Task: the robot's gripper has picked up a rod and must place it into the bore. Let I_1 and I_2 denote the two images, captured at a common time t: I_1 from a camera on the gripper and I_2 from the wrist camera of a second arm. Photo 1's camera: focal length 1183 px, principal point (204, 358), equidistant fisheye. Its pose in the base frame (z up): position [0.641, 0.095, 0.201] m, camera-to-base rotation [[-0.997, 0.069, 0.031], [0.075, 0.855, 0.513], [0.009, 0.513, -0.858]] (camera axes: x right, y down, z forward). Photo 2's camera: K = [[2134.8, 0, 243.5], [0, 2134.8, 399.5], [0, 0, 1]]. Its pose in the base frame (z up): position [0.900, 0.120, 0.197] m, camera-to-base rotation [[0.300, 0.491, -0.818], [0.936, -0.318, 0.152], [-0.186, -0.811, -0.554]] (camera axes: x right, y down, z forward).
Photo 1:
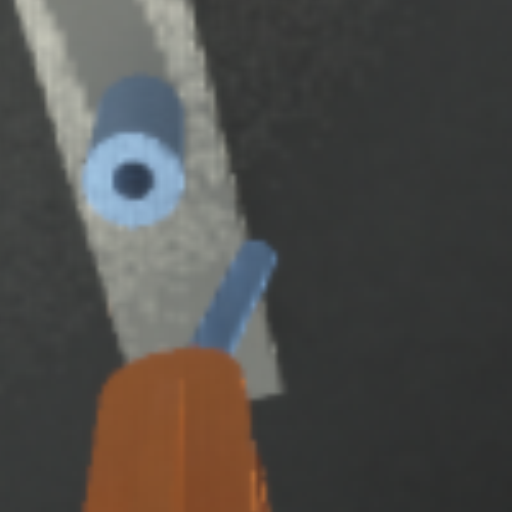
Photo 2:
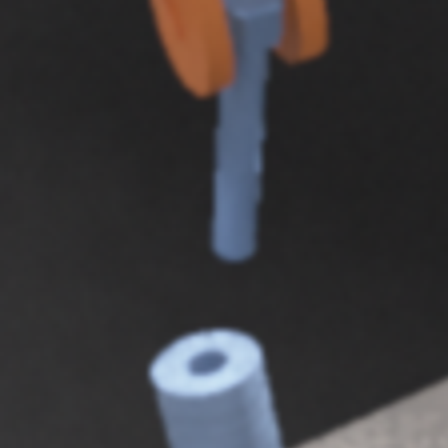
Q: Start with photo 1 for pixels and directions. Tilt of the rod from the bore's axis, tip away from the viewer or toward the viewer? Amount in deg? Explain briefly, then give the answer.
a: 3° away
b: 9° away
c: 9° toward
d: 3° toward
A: Tip at (256, 256)
20 mm back along its center line: (216, 337)
If it were straight, that would be at (264, 322)
The difference has a component of 19.7 px away from the viewer
At about 6.52 px/mm, that's 19.7 / 6.52 = 3.0 mm
Its rear end leans asin(3.0 / 20) = 9° that way, so its tip points toward the viewer
Answer: c

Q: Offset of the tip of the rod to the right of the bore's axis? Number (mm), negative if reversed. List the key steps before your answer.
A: Tip at (256, 256), bore at (132, 180)
Gap along the axis ≈ 6.3 mm
Pushed straight in, it lands at (254, 238)
Its miss has a component of 122.0 px to the right
Scale that way ≈ 6.66 px/mm
Offset = 122.0 / 6.66 = 18.3 mm
Answer: +18.3

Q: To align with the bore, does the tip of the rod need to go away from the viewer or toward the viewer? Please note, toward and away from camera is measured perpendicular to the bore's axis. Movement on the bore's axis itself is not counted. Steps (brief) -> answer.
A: Photo 1: tip at (256, 256), bore at (132, 180)
Photo 2: tip at (233, 245), bore at (206, 363)
Let g be the gap along the axis, d the offset away from photo 1's camera, and s the offset to the right in photo 1
s ≈ 18.3 mm
In photo 1 it looks 8.8 mm out along the axis: 0.38 g + 0.92 d - 0.13 s = 8.8
In photo 2 it looks 15.6 mm out along the axis: 0.84 g + 0.05 d + 0.53 s = 15.6
Solving: g = 6.5 mm, d = 9.5 mm
Answer: Toward

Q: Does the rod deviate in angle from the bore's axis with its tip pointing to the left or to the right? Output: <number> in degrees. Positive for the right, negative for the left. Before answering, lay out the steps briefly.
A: Tip at (256, 256)
20 mm back along its center line: (216, 337)
If it were straight, that would be at (264, 322)
The difference has a component of 46.8 px to the left
At about 7.48 px/mm, that's 46.8 / 7.48 = 6.3 mm
Its rear end leans asin(6.3 / 20) = 18° that way, so its tip points to the right
Answer: +18
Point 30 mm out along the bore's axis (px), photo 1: (122, 271)
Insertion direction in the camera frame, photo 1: [-0.01, -0.51, 0.86]
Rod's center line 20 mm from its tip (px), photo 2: (239, 143)
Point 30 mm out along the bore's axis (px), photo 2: (161, 174)
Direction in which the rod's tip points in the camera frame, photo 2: [-0.04, 0.64, 0.77]
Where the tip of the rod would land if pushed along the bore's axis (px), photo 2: (242, 282)
